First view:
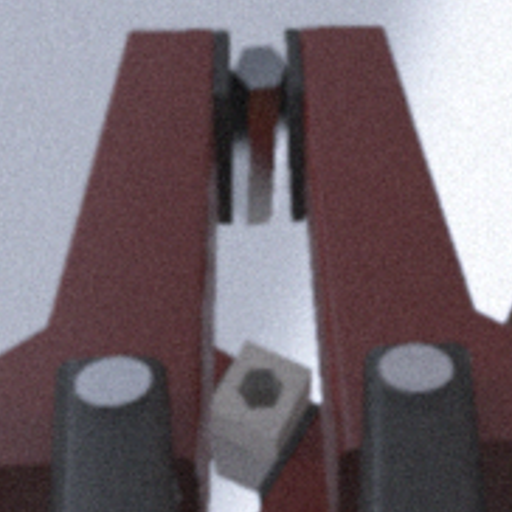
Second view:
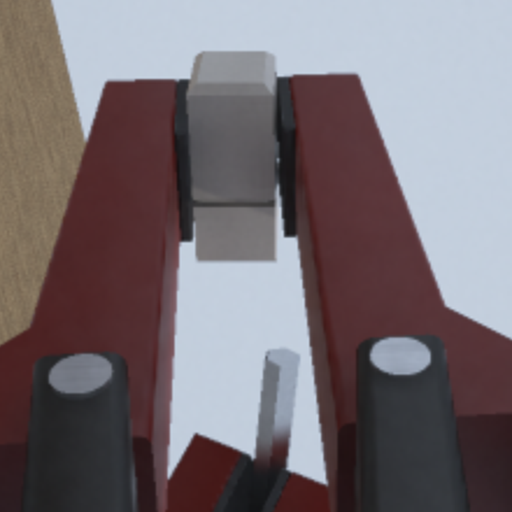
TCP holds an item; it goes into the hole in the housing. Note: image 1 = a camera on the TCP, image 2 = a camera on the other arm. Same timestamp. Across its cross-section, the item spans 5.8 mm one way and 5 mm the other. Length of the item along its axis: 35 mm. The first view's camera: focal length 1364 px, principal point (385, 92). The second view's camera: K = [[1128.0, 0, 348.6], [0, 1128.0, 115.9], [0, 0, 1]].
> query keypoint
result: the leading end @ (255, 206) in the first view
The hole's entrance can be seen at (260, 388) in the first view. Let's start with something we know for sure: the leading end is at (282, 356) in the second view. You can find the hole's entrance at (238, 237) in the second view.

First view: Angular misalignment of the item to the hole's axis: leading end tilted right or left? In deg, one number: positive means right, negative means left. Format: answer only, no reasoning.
-1
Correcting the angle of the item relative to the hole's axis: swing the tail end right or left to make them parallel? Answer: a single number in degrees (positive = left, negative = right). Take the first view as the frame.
1
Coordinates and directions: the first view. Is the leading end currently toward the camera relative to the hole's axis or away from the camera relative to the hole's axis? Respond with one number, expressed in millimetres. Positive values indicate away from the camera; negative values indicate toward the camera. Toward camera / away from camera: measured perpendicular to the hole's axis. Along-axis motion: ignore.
10.6
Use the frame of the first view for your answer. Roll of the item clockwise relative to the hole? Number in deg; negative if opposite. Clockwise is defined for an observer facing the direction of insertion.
-7
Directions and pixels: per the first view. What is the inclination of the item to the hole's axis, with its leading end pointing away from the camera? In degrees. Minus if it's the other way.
10
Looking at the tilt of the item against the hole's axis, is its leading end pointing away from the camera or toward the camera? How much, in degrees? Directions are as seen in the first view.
10° away
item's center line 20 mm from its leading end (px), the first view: (258, 133)
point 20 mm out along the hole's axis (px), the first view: (258, 316)
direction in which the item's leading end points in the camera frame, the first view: [-0.10, 0.46, 0.88]
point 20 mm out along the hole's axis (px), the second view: (243, 360)
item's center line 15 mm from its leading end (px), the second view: (273, 442)
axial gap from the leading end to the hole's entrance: 27.3 mm
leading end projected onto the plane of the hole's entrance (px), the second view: (280, 197)
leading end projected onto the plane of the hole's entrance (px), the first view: (259, 314)
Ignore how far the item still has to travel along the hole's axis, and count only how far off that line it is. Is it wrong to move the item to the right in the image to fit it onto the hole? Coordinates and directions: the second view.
Yes
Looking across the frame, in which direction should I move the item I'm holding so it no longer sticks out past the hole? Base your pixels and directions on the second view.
To the left.
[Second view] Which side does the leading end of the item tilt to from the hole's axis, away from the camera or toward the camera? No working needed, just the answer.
away
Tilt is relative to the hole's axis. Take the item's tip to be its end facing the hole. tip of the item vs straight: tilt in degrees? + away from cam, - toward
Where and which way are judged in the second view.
+7°
